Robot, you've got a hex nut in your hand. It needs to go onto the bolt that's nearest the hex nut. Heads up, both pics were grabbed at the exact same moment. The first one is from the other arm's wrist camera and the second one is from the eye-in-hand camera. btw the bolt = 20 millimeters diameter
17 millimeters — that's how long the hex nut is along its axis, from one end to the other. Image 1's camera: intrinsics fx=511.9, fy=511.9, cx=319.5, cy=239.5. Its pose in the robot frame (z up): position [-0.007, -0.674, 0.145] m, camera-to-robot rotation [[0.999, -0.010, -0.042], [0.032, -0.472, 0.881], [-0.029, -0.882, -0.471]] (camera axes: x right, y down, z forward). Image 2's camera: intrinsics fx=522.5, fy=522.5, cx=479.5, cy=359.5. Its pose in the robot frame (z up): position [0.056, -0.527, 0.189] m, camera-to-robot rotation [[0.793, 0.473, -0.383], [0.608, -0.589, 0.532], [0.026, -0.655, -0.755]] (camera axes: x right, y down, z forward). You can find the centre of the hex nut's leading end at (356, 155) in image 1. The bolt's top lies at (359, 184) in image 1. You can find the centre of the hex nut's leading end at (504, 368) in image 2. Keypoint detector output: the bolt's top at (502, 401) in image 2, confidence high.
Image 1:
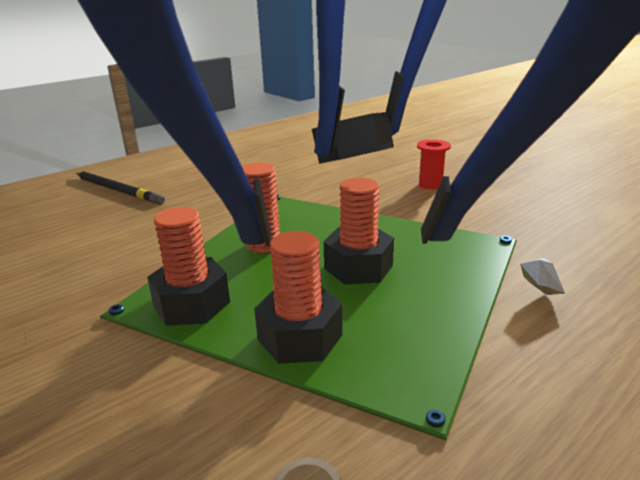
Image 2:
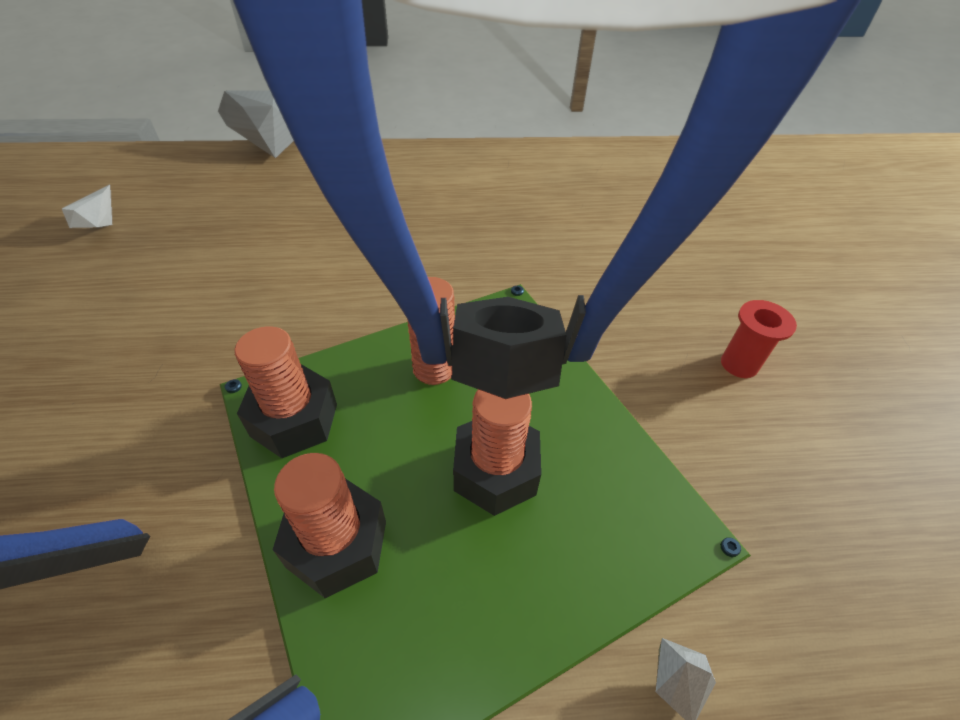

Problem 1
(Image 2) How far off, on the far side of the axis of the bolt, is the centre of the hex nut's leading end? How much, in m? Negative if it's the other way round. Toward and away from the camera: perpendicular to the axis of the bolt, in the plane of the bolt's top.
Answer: +0.0020

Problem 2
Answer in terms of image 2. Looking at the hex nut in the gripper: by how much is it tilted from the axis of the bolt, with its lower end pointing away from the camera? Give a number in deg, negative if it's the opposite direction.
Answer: -22

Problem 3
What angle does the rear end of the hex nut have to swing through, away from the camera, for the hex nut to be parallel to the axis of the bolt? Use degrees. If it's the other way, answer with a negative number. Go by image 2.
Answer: -22

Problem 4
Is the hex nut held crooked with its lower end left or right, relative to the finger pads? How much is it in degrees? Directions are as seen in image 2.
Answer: 4° left
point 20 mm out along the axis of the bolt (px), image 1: (359, 144)
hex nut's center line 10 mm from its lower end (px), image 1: (352, 135)
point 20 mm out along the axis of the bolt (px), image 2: (506, 361)
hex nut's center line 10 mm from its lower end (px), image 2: (507, 339)
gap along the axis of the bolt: 0.0141 m
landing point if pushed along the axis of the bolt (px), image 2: (502, 395)
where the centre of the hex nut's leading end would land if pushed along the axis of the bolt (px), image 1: (356, 183)
